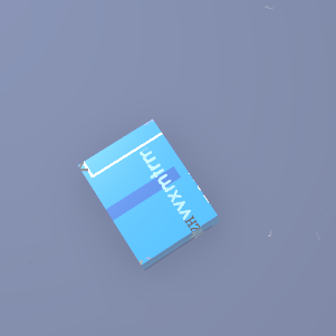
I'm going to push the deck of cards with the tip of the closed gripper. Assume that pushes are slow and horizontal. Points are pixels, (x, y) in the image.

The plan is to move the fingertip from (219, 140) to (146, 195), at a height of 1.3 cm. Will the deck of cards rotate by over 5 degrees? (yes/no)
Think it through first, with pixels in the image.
In the image, it goes mostly left.
The center of mass is at (148, 193).
The push's line passes through the center of mass.
Pushing left, through the center of mass, slides it with almost no turn.
Answer: no
